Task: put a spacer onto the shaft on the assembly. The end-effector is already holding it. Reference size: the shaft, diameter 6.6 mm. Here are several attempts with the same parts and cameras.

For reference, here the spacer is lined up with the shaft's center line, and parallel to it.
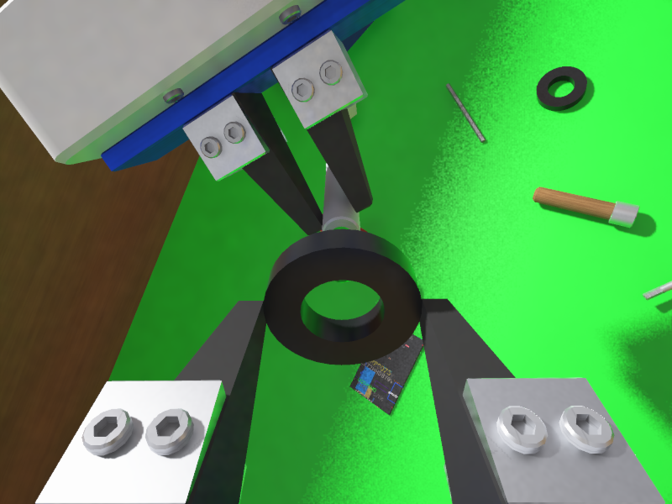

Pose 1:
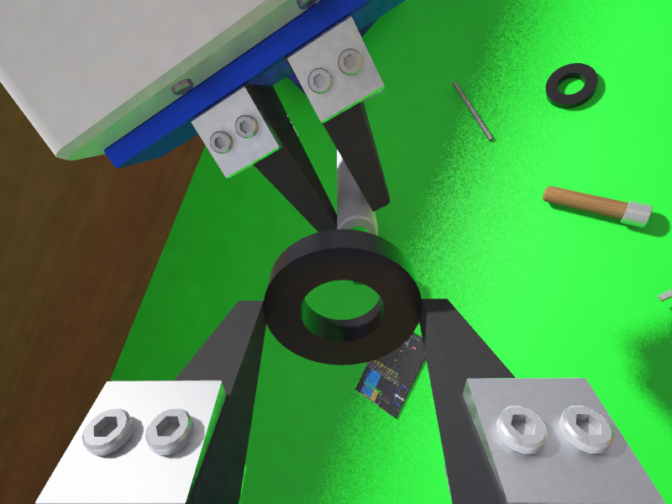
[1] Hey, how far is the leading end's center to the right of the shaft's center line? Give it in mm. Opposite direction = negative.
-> -4.7
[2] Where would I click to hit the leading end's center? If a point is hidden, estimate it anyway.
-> (341, 291)
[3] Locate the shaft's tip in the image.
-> (361, 277)
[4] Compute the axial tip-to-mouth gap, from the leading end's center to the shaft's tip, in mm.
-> 1.4

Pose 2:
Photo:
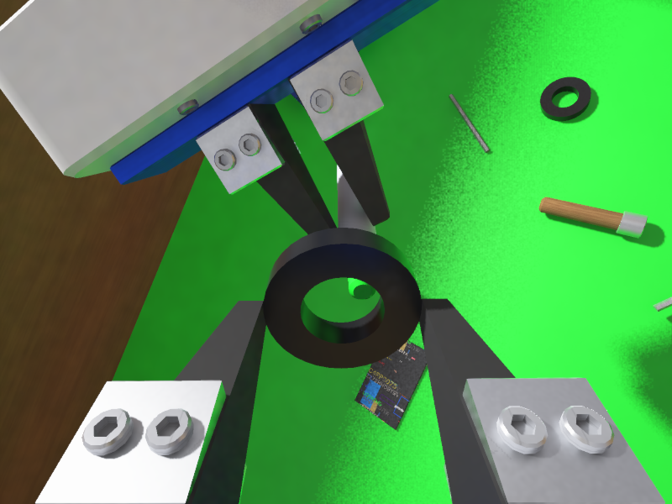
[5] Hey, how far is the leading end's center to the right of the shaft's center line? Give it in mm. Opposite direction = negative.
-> -5.0
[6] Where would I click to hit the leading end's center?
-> (341, 292)
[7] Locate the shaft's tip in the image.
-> (362, 292)
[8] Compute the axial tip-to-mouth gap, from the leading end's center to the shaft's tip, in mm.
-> 0.9

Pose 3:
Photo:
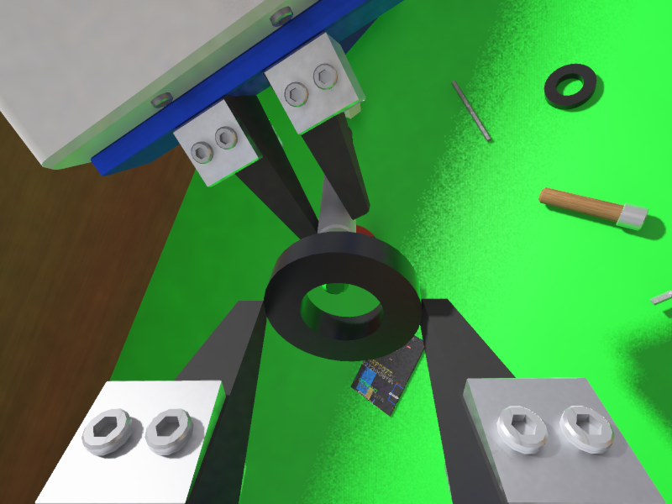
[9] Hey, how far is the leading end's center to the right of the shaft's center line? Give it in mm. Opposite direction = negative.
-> +2.2
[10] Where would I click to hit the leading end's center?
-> (344, 290)
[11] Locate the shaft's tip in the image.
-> (335, 286)
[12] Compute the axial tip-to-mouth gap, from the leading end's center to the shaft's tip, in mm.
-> 2.2
